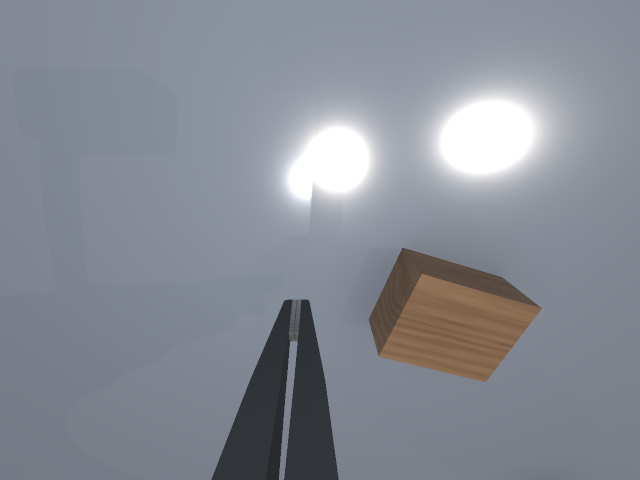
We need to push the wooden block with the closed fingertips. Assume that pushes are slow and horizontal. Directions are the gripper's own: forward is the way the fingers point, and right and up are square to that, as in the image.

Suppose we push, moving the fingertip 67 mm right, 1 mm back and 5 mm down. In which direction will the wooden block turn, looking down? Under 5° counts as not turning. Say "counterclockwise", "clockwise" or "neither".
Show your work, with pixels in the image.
The push goes from (297, 302) to (429, 309).
In the image, it goes mostly right.
The center of mass is at (443, 314). Projected to the push's height, it's at (452, 326).
The push's line passes above the center of mass.
Pushing right, above the center of mass, turns it clockwise.
Answer: clockwise
